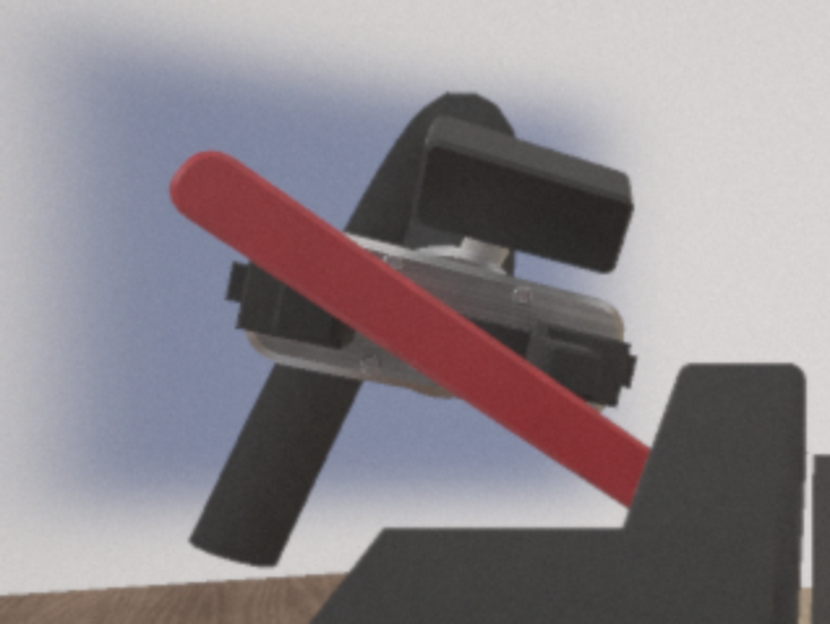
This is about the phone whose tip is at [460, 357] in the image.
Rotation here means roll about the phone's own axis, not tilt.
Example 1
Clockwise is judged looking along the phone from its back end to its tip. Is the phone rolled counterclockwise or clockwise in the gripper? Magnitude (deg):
Counterclockwise, 23.5°

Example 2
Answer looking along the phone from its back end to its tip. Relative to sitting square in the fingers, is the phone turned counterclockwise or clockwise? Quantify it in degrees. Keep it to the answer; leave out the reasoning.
Counterclockwise, 23.5°

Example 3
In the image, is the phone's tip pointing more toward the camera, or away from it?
Toward
